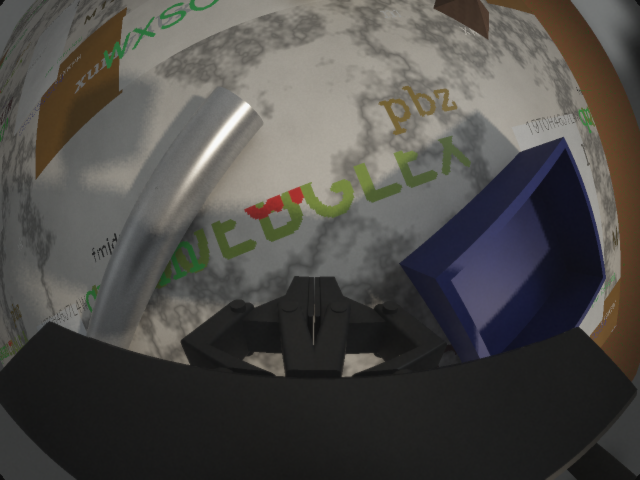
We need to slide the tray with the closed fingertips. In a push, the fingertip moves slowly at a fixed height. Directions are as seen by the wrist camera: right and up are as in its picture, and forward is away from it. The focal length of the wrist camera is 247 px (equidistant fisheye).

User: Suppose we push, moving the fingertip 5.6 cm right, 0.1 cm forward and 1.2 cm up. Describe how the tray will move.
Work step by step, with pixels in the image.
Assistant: The push goes from (314, 291) to (450, 258).
In the image, it goes mostly right.
The center of mass is at (524, 272). Projected to the push's height, it's at (516, 270).
The push's line passes above the center of mass.
Pushing right, above the center of mass, turns it clockwise.
Answer: It slides, and turns clockwise by about 10° (seen from above).
